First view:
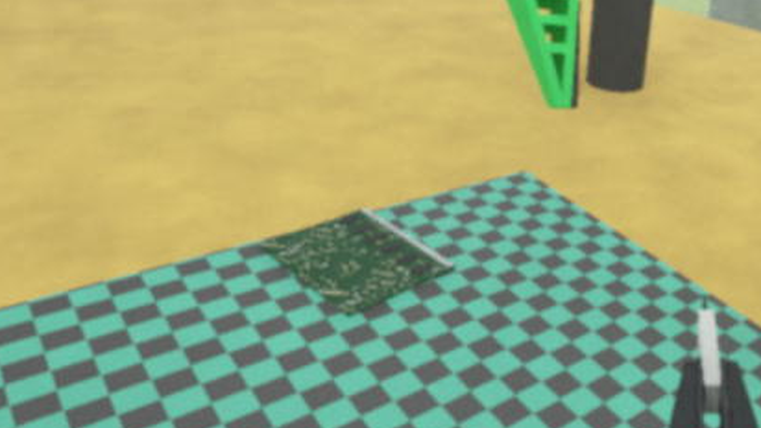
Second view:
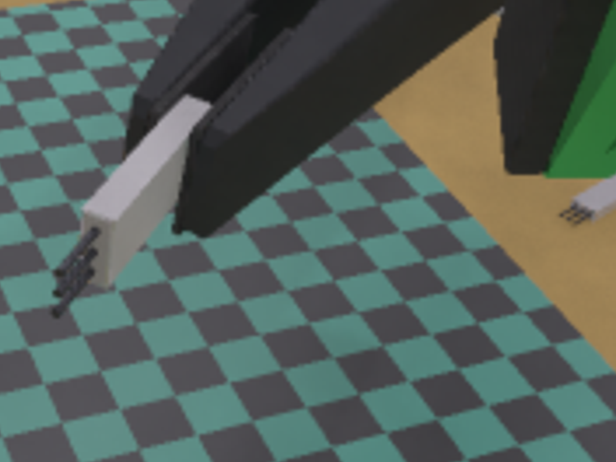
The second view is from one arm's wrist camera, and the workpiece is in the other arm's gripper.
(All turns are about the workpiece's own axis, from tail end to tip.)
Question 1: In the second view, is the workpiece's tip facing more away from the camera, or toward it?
Toward
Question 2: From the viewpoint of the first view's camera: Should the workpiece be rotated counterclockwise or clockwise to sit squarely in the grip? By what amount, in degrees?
Counterclockwise, 1°
